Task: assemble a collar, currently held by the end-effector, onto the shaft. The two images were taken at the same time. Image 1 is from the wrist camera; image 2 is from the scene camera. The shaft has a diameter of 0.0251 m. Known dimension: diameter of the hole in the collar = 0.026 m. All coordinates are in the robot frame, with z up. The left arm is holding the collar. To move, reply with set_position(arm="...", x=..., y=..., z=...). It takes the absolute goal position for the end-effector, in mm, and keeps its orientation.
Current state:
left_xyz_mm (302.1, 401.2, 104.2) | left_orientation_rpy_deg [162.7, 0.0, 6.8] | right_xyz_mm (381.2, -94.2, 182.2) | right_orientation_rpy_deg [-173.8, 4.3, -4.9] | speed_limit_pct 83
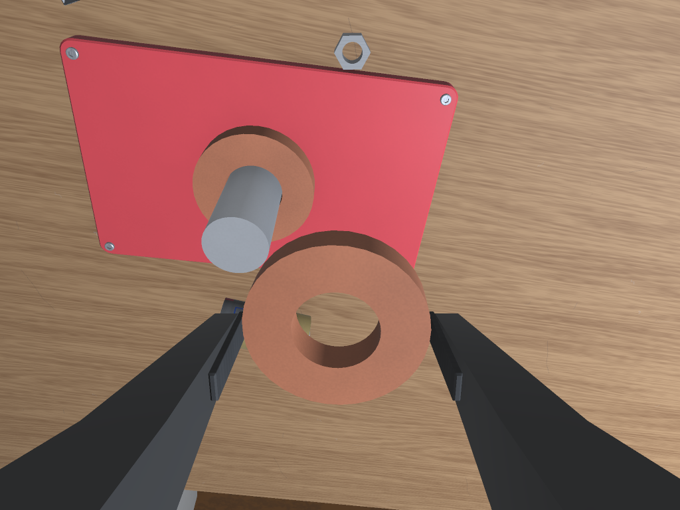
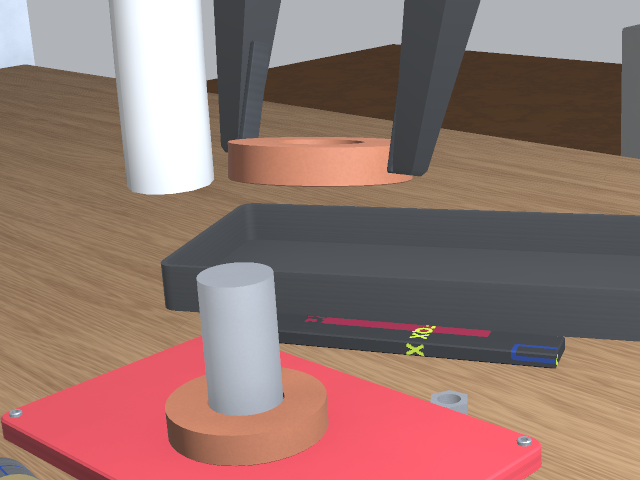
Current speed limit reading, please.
83%

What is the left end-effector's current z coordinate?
104.2

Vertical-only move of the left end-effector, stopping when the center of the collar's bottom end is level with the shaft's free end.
set_position(arm="left", x=302.1, y=401.2, z=67.7)

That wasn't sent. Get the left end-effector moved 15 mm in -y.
set_position(arm="left", x=302.1, y=386.2, z=104.2)
